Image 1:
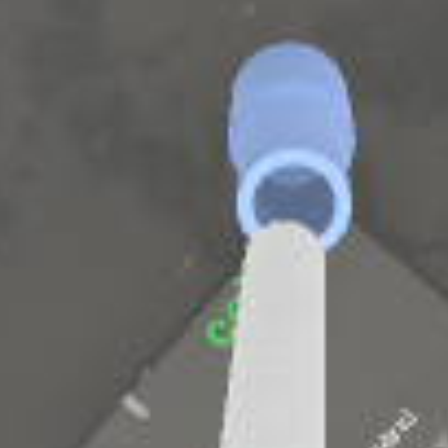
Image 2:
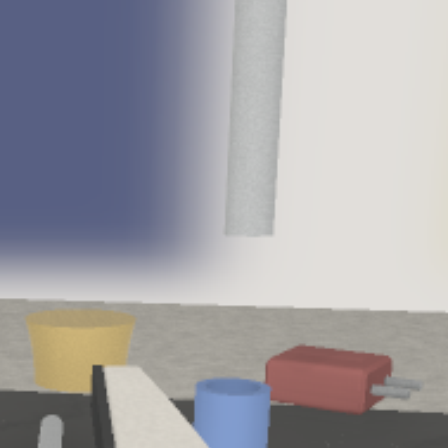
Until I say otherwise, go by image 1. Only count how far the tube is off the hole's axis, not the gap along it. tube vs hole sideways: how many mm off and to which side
1.3 mm, left

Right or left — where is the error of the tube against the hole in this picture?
Left

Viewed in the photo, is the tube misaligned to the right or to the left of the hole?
Left

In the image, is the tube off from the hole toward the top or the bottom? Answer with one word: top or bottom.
top
